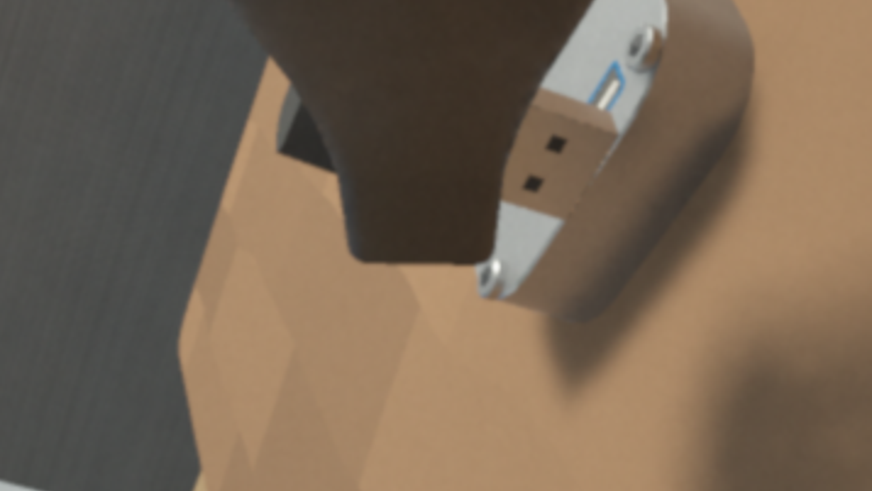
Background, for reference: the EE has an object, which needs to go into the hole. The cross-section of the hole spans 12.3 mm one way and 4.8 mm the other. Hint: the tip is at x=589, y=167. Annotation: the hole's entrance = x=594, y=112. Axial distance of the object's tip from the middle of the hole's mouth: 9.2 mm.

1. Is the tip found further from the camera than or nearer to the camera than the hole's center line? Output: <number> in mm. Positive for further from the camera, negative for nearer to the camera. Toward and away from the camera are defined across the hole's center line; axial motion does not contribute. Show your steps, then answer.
Tip at x=589, y=167, hole at x=594, y=112
Gap along the axis ≈ 9.2 mm
Pushed straight in, it lands at x=661, y=192
Its miss has a component of 90.1 px nearer to the camera
Scale that way ≈ 3.86 px/mm
Offset = 90.1 / 3.86 = 23.3 mm
Final answer: -23.3
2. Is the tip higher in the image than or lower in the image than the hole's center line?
Lower
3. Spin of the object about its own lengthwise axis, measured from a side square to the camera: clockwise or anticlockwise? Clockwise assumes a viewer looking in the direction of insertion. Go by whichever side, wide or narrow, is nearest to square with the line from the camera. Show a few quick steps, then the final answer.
Across its tip, its midline runs from x=563, y=209 to x=616, y=122
Square to the camera, that would run from x=571, y=221 to x=607, y=112
So it's rolled about 30° clockwise
Final answer: Clockwise
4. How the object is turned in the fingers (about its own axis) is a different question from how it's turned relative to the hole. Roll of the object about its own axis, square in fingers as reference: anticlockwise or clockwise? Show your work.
Across its tip, its midline runs from x=563, y=209 to x=616, y=122
Square in the fingers, that would run from x=562, y=192 to x=618, y=140
So it's rolled about 25° anticlockwise
Final answer: Anticlockwise
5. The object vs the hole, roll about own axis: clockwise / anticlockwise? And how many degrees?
Anticlockwise, 2 deg
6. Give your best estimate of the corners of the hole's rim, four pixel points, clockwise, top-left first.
x=614, y=65, x=622, y=86, x=573, y=160, x=567, y=137
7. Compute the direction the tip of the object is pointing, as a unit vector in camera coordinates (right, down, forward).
[0.92, 0.27, 0.28]
